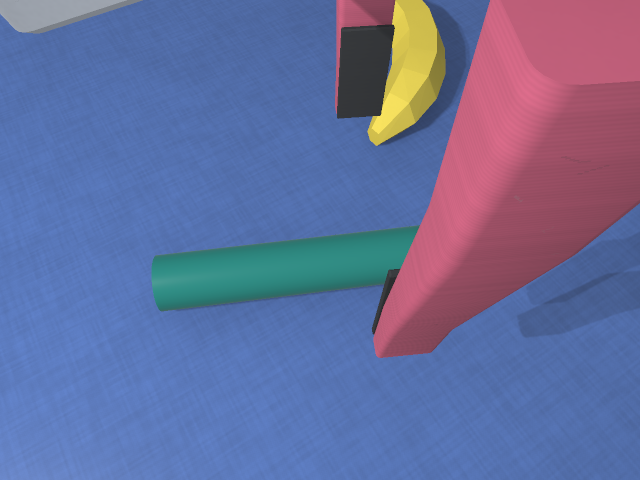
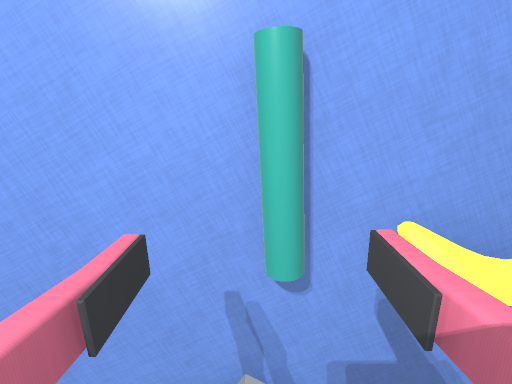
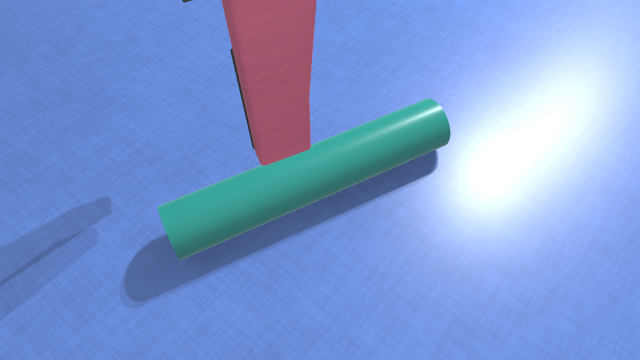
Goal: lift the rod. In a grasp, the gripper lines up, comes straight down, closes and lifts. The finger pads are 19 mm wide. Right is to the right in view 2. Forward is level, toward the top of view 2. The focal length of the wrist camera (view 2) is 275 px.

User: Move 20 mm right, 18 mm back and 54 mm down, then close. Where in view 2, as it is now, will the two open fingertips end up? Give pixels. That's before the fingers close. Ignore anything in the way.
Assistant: (215, 237) and (362, 235)

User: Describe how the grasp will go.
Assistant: The fingers miss it, and close on air.

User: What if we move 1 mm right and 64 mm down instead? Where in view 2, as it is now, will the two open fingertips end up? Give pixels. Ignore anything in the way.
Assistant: (187, 206) and (330, 203)

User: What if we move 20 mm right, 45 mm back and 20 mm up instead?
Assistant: (193, 382) and (427, 378)

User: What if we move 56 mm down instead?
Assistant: (182, 210) and (332, 207)

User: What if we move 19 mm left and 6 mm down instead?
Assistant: (110, 248) and (319, 244)

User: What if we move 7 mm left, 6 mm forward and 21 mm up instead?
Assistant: (101, 266) and (372, 261)

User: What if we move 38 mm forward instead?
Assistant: (137, 163) and (378, 159)

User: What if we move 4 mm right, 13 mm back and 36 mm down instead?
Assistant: (183, 243) and (347, 240)

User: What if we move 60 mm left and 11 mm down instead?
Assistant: (25, 242) and (226, 238)
